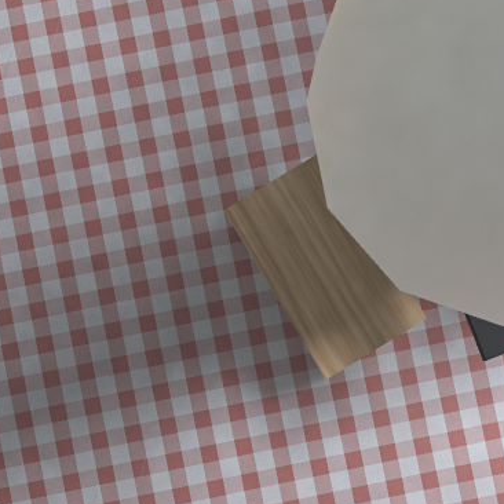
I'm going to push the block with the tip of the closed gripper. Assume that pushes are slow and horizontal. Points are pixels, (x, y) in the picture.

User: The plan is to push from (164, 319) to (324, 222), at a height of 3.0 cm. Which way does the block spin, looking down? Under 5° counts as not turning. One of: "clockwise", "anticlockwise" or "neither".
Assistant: clockwise
